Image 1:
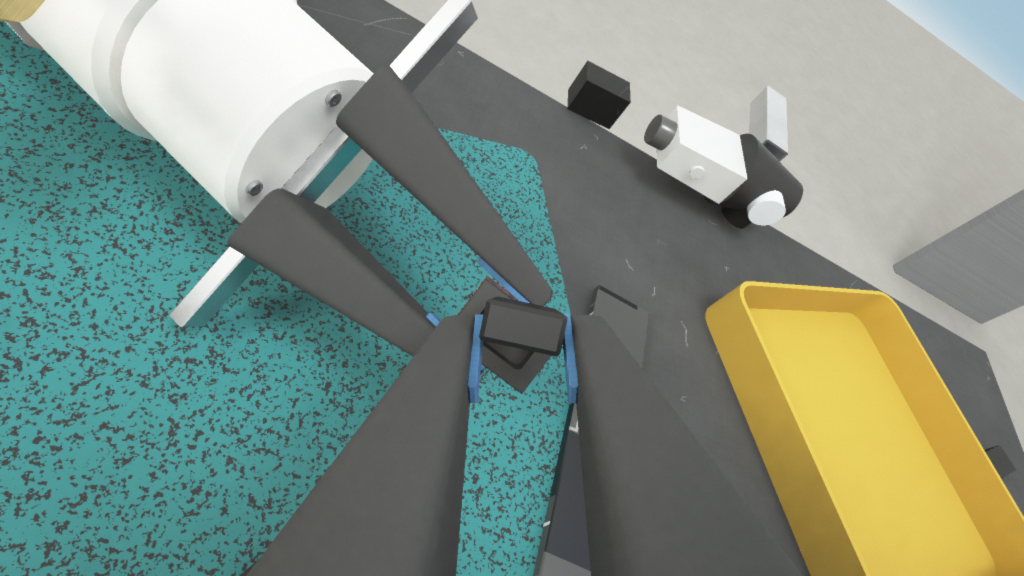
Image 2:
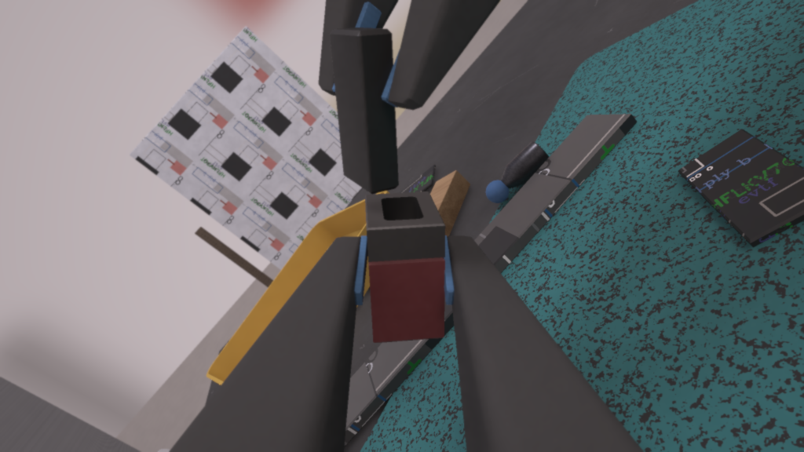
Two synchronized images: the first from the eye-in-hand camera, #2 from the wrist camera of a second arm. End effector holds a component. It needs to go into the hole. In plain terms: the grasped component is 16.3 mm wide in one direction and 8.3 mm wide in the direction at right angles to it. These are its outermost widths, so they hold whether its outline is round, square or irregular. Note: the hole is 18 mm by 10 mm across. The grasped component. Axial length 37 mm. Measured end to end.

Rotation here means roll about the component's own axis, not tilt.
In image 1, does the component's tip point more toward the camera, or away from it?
away
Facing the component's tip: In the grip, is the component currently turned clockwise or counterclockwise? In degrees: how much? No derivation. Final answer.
12° counterclockwise
